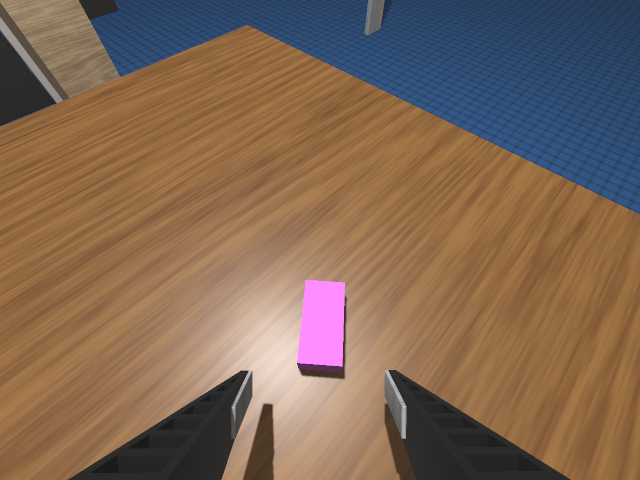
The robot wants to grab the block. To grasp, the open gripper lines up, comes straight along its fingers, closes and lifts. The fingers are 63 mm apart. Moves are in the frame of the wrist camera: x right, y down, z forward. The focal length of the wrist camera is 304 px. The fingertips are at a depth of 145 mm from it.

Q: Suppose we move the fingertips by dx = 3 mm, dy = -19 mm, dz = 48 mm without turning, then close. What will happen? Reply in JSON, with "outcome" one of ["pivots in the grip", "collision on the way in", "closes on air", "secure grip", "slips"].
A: {"outcome": "secure grip"}

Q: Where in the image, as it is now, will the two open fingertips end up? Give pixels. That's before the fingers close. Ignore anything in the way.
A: (273, 318) and (373, 318)

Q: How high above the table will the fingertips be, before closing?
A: 11 mm
